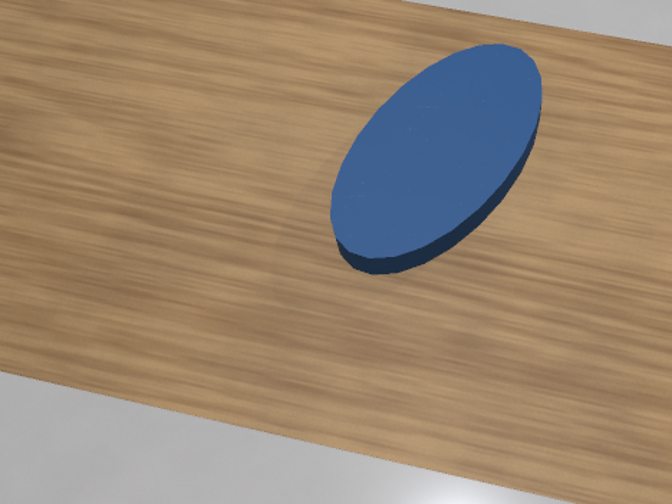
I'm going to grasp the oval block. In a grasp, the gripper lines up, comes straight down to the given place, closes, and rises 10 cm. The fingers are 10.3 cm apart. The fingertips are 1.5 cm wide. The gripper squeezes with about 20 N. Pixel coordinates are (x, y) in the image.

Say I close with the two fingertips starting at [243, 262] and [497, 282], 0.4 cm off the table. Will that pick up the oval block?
No
